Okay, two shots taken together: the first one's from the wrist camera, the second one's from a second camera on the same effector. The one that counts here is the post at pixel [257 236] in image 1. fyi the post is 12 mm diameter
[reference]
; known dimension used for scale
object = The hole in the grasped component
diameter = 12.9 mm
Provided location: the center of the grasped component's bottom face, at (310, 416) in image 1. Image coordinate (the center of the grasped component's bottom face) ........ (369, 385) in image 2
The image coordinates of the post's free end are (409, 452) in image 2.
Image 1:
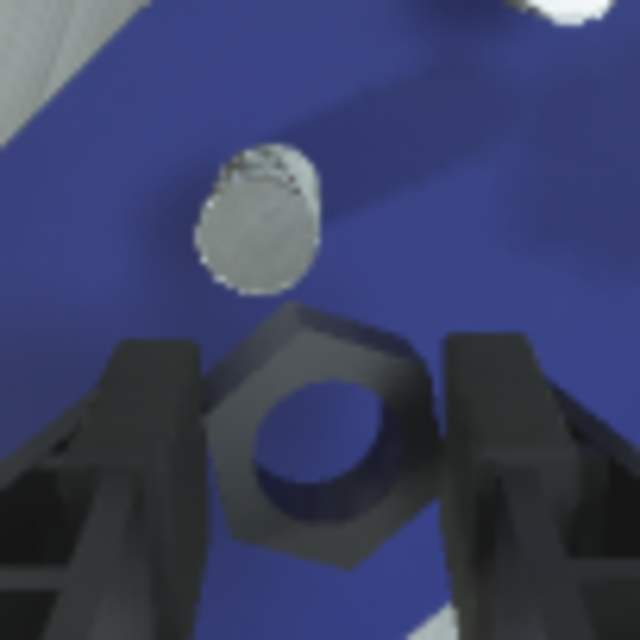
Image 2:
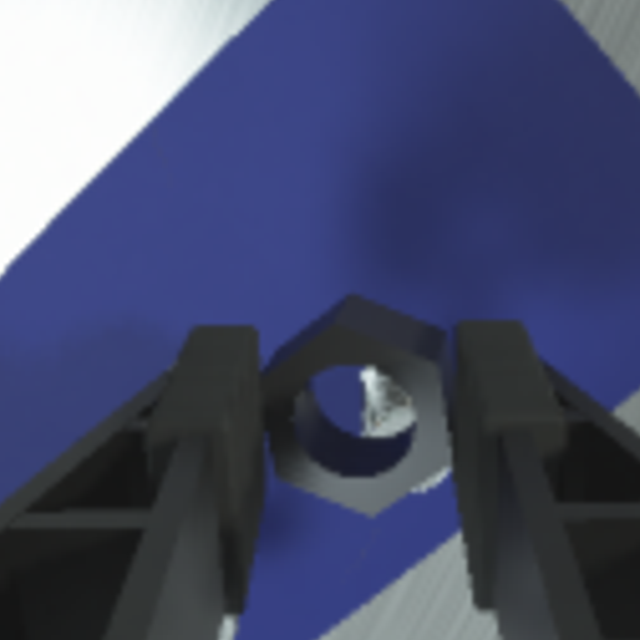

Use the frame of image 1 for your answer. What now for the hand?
Tilt the grasped component's rear end 9 deg to the left, pivoting on its leading end. Shift the grasped component 5.2 mm to the left and 14.1 mm toward the top of the picture. Then slide it straight on.
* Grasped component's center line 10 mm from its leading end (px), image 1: (328, 453)
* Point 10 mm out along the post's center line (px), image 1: (252, 258)
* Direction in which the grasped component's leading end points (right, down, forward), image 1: [-0.15, -0.36, 0.92]
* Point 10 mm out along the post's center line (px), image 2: (412, 489)
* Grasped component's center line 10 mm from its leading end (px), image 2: (354, 422)
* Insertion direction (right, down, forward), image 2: [0.01, -0.43, 0.90]
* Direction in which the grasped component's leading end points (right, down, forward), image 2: [0.17, -0.43, 0.89]
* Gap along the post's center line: 12.1 mm
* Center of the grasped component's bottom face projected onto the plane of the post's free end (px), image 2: (368, 347)
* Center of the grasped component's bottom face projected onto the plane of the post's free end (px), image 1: (312, 377)

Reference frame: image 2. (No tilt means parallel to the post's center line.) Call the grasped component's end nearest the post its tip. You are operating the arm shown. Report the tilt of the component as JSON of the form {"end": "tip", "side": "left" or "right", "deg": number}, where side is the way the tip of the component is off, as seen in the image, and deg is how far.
{"end": "tip", "side": "right", "deg": 9}
